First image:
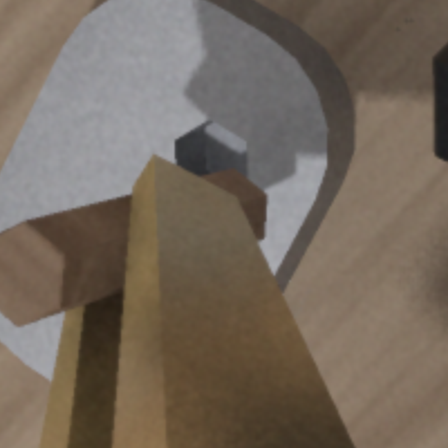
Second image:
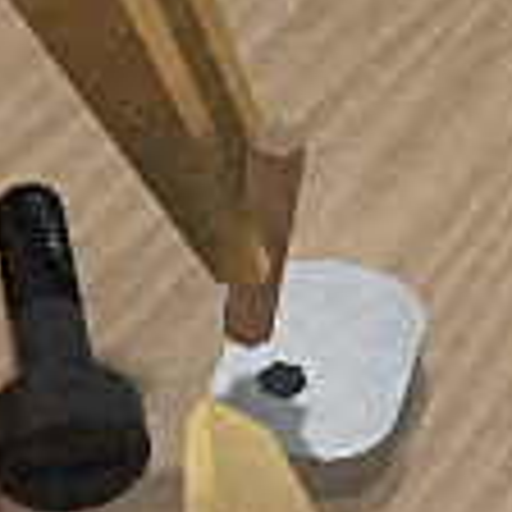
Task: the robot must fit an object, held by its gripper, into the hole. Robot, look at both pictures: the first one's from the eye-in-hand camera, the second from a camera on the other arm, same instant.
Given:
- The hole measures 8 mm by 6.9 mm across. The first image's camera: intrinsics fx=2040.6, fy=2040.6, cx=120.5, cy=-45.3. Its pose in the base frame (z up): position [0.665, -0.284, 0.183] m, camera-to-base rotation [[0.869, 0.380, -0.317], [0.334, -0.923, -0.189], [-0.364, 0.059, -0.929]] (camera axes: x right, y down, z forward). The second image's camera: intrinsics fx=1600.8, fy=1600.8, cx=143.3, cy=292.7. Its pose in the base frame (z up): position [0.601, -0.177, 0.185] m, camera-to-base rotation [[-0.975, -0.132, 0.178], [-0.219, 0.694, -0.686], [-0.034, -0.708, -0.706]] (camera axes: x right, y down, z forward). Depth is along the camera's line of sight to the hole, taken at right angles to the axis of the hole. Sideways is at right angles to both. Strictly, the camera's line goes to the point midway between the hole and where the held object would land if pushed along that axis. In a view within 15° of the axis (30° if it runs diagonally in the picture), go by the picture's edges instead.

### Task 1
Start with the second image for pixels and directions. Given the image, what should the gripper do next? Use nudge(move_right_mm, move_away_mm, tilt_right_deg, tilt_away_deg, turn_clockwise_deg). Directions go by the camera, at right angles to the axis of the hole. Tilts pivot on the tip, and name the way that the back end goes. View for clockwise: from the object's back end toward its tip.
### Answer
nudge(5.3, -1.4, -6, 2, -5)
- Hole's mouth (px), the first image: (211, 162)
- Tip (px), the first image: (231, 211)
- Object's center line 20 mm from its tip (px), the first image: (128, 242)
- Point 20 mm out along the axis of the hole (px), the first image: (131, 200)
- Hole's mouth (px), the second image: (282, 380)
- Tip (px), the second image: (247, 330)
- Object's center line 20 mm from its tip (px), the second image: (263, 231)
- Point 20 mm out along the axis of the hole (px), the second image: (286, 283)
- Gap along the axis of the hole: 8.8 mm
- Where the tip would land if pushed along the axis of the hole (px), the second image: (246, 371)
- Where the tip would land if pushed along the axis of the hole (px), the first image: (262, 194)
